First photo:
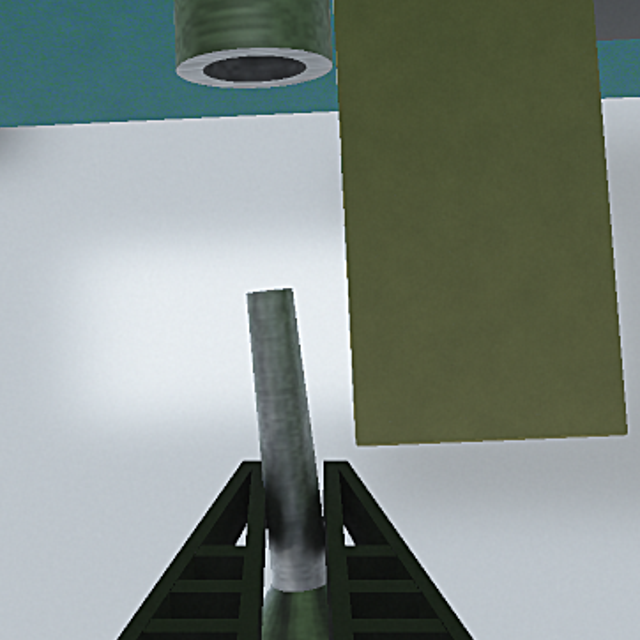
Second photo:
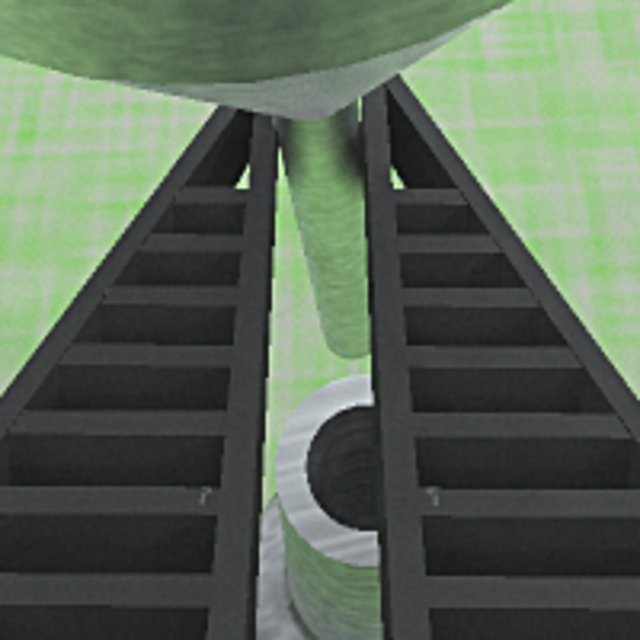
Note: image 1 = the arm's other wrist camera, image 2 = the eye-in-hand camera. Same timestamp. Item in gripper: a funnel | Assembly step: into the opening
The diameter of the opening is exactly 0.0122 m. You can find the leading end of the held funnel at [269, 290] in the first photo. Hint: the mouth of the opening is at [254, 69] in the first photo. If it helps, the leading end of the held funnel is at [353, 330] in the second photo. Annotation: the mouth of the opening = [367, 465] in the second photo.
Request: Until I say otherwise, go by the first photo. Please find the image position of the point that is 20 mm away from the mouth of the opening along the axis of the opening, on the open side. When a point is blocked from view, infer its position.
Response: [261, 240]
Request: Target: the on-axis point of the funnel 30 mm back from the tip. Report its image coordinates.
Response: [299, 556]
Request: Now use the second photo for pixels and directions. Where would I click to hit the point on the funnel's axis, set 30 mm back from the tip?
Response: [314, 107]
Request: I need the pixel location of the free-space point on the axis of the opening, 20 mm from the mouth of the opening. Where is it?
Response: [362, 364]
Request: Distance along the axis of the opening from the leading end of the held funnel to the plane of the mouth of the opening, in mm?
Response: 26 mm
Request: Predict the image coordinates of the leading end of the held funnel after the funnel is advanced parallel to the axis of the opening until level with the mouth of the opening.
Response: [361, 465]
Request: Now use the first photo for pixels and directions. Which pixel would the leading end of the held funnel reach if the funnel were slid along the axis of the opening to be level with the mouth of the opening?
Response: [260, 69]
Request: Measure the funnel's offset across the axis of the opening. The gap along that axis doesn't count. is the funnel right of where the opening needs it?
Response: yes
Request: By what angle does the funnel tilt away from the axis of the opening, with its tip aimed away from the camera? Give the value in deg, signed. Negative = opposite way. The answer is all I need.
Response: -2.6
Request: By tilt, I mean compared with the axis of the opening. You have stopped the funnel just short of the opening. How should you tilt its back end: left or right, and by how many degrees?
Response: Left, 4.0°
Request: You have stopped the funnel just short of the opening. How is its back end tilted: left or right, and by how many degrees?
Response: Right, 4.0°
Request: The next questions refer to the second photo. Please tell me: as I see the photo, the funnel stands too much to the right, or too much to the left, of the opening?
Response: Too much to the left
